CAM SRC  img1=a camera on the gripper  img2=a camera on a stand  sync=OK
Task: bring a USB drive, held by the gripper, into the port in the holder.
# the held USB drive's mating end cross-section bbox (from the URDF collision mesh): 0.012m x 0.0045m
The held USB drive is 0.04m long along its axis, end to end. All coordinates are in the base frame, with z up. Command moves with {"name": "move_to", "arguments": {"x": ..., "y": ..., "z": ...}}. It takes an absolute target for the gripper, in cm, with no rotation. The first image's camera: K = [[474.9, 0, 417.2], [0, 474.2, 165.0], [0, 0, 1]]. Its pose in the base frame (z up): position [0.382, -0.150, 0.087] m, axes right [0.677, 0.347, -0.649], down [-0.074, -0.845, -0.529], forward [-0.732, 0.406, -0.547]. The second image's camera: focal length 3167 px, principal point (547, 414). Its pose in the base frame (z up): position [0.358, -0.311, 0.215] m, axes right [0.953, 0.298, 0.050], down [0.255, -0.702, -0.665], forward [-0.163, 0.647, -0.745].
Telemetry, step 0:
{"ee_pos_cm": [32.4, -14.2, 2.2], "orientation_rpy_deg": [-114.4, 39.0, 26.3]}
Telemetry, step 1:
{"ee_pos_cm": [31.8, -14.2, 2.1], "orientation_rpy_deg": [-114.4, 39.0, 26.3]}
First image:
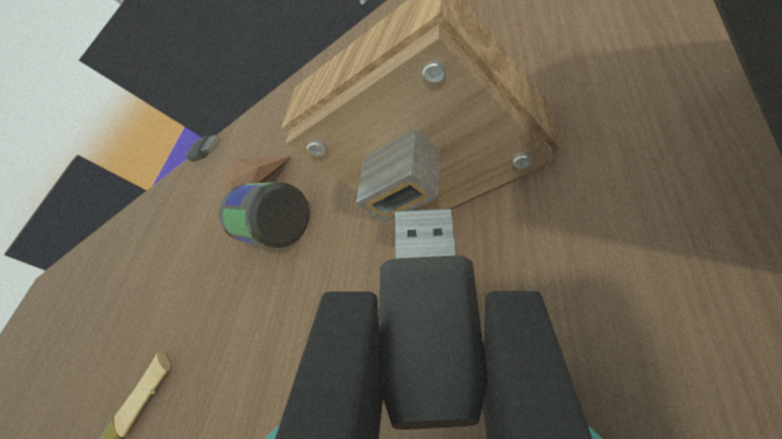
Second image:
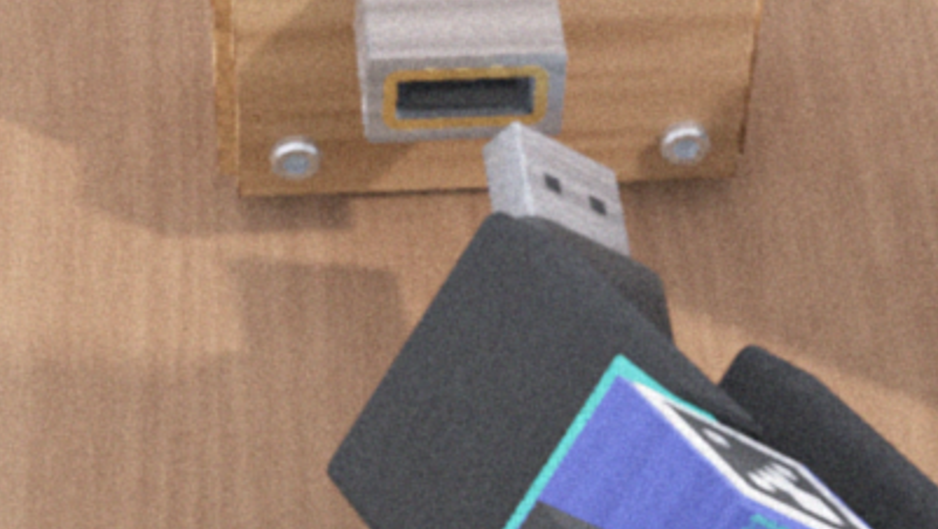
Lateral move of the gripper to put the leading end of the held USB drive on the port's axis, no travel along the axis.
{"name": "move_to", "arguments": {"x": 31.2, "y": -14.5, "z": 2.3}}
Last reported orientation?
[-114.4, 39.0, 26.3]
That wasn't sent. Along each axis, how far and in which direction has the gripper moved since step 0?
[-0.6, 0.0, -0.1]
